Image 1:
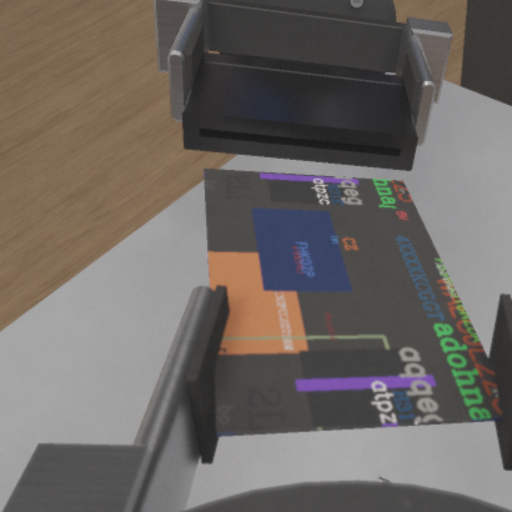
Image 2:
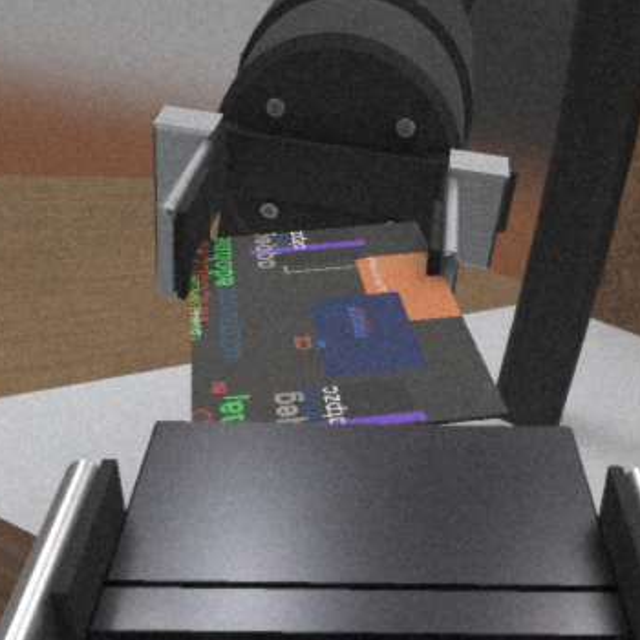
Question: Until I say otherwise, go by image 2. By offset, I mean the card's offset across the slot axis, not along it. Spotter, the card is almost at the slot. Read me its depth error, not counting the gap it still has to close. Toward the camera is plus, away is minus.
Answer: -3.9 mm
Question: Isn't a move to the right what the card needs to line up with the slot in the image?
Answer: Yes
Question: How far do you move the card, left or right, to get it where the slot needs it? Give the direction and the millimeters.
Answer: 1.9 mm right
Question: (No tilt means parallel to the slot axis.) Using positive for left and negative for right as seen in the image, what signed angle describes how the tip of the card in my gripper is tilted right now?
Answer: -8.5°
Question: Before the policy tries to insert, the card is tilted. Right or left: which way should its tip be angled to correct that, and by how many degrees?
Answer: Left, 8.5 degrees
